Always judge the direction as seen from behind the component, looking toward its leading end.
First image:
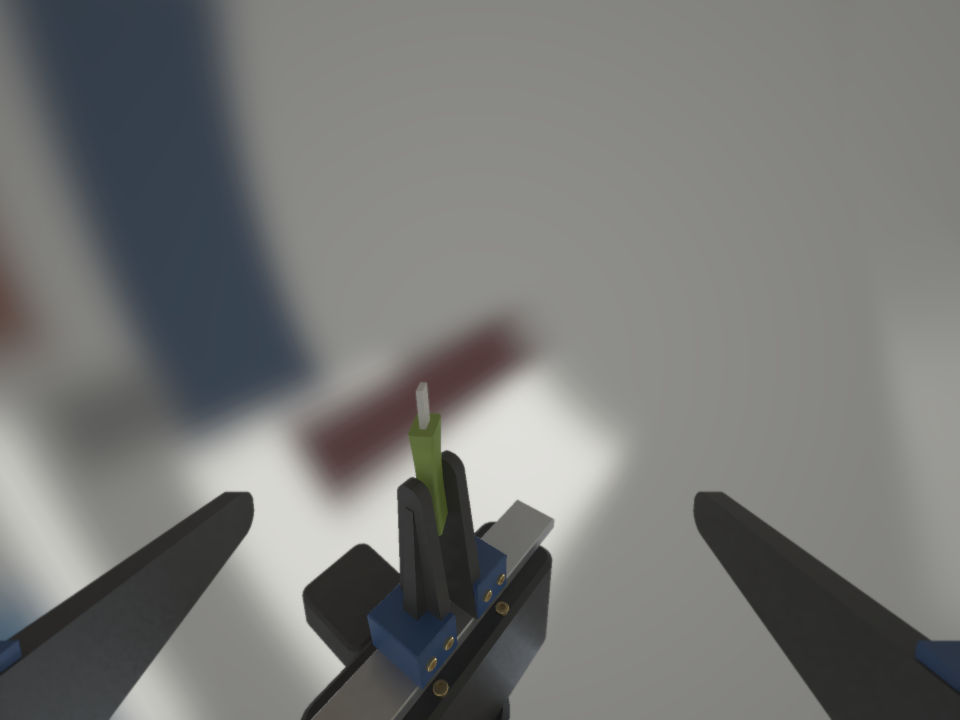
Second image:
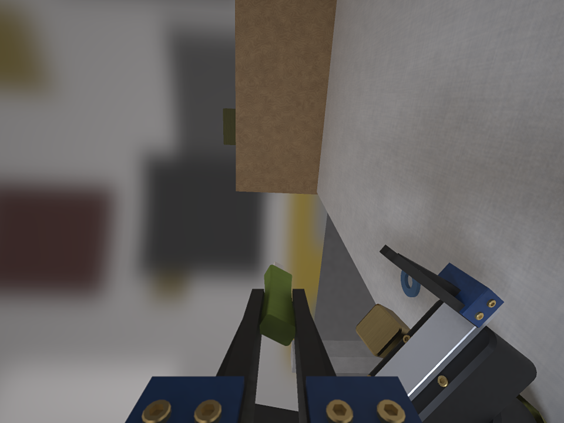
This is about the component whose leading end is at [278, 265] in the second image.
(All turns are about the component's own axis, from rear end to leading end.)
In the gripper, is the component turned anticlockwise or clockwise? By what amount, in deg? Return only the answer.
clockwise, 30°
